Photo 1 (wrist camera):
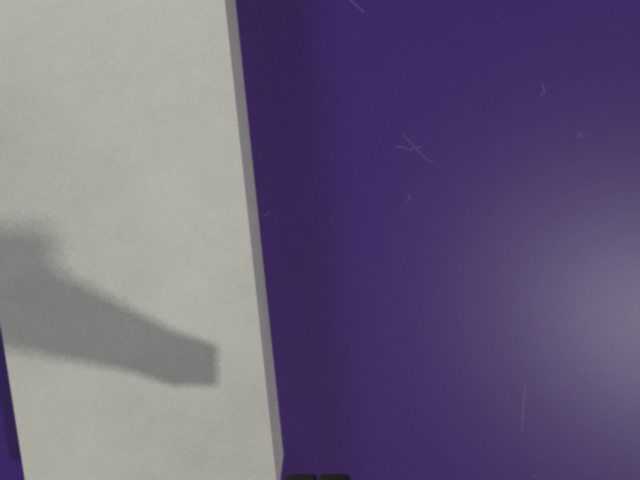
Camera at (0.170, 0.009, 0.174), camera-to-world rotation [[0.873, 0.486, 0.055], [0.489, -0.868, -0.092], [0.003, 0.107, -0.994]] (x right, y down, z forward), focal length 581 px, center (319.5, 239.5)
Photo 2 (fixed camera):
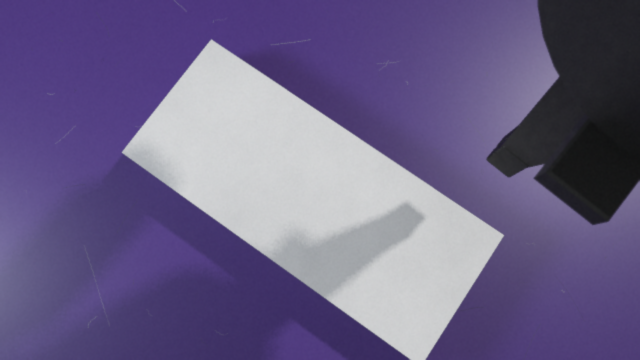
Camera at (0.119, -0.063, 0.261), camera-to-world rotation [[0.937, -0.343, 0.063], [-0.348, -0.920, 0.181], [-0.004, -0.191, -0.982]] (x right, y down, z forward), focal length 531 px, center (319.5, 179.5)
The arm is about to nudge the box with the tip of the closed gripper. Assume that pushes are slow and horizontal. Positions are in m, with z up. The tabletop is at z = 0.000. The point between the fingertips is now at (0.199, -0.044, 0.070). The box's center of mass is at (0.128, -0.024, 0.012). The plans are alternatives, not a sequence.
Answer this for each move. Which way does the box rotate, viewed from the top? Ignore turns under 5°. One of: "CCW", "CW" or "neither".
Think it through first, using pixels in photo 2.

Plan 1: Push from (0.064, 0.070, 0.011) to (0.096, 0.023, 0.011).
Center of mass: (310, 197)
Path: (125, 68) to (216, 131)
The line of the push goes through the center of mass.
That leaves almost no lever to turn it.
Answer: neither

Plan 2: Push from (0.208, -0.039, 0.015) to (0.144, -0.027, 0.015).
Center of mass: (310, 197)
Path: (480, 167) to (343, 189)
The line of the push goes through the center of mass.
The fingertip meets that side 46° from head-on, so it slides along it, and the force ends up left of the center of mass.
That turns it clockwise.
Answer: CW
